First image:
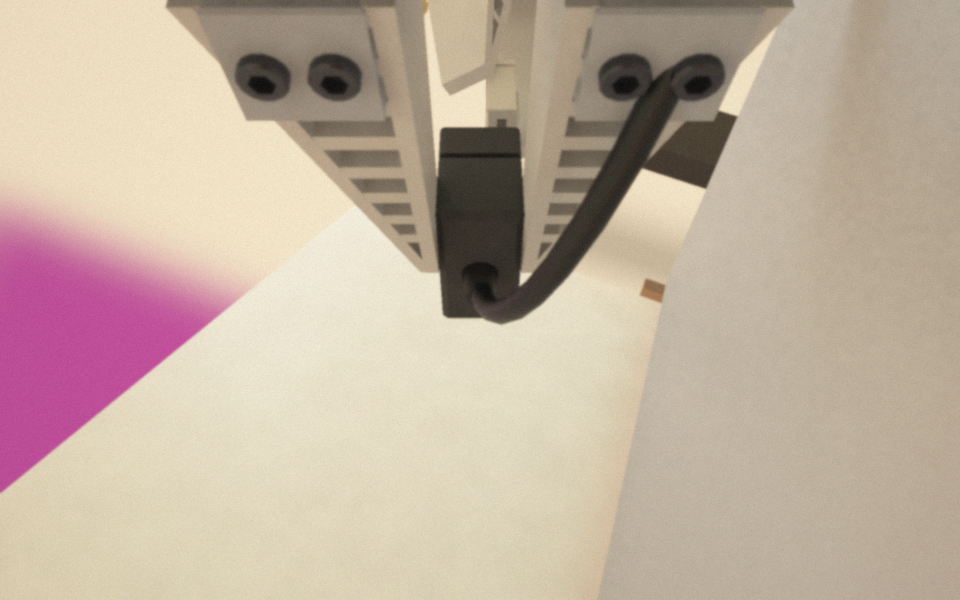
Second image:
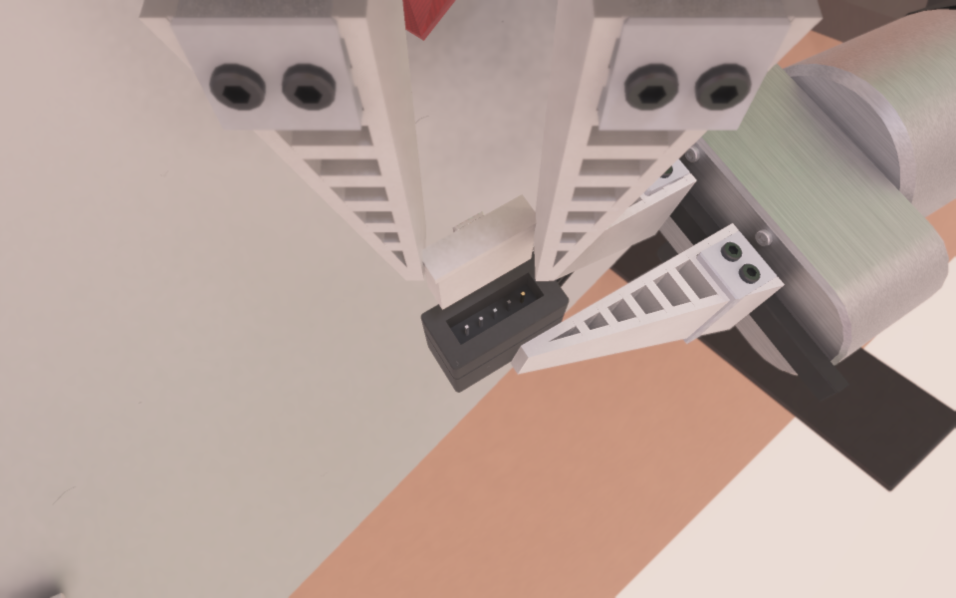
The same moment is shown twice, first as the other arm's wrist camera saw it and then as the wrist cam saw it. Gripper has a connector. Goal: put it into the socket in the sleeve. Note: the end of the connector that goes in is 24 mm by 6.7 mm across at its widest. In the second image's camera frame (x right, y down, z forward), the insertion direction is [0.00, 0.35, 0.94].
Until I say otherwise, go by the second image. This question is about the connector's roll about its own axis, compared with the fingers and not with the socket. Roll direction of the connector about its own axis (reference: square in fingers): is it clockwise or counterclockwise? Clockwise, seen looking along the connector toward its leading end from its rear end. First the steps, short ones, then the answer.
Across its leading end, its midline runs from (435, 298) to (522, 248)
Square in the fingers, that would run from (427, 272) to (531, 272)
So it's rolled about 32° counterclockwise
Answer: counterclockwise
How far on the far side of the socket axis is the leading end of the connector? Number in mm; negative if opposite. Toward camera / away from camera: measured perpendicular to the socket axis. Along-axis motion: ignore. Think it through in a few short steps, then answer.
The second image: leading end at (479, 272), socket at (495, 308)
The first image: leading end at (500, 150), socket at (480, 186)
Let g be the gap along the axis, d the offset away from the second image's camera, and s the offset to the right in the second image
s ≈ -4.1 mm
In the second image it looks 7.9 mm out along the axis: 0.34 g + 0.94 d + 0.03 s = 7.9
In the first image it looks 8.6 mm out along the axis: 0.68 g + 0.41 d + 0.61 s = 8.6
Solving: g = 14.3 mm, d = 3.4 mm
Answer: 3.4
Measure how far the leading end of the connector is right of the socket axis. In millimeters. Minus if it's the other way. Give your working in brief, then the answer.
Leading end at (479, 272), socket at (495, 308)
Gap along the axis ≈ 14.2 mm
Pushed straight in, it lands at (479, 294)
Its miss has a component of 16.1 px left
Scale that way ≈ 3.98 px/mm
Offset = 16.1 / 3.98 = 4.0 mm
Answer: -4.0
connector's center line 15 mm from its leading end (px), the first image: (499, 112)
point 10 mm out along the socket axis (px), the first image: (480, 157)
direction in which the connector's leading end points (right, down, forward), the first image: [0.00, 0.80, -0.61]
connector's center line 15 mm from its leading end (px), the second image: (479, 245)
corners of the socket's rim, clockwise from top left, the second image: (445, 320), (528, 272), (544, 295), (460, 345)
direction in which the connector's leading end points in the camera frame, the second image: [0.00, 0.35, 0.94]
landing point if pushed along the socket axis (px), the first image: (501, 190)
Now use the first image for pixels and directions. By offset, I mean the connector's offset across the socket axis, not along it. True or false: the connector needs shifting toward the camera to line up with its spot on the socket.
True
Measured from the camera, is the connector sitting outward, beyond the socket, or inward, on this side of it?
Outward
